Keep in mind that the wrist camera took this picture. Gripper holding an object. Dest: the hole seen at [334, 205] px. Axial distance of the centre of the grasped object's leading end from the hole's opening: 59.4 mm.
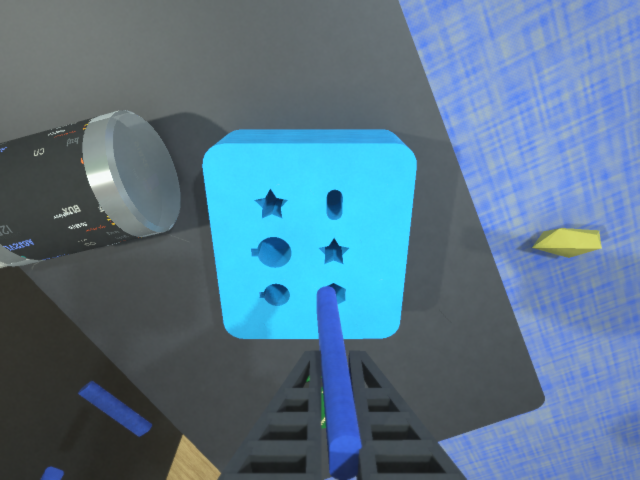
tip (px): (326, 303)
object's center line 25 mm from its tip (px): (332, 352)
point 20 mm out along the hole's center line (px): (336, 221)
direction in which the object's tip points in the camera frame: [-0.06, -0.42, 0.90]
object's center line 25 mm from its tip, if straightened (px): (327, 352)
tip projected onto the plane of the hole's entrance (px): (324, 234)
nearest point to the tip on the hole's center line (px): (340, 265)
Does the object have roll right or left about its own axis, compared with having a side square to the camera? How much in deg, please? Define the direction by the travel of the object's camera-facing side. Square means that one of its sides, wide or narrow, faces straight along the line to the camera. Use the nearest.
6° right
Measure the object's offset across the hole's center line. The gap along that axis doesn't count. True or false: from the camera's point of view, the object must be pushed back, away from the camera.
False
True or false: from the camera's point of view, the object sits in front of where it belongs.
False
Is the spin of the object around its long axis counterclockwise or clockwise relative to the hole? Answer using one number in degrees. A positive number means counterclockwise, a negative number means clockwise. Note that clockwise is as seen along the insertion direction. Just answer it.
0
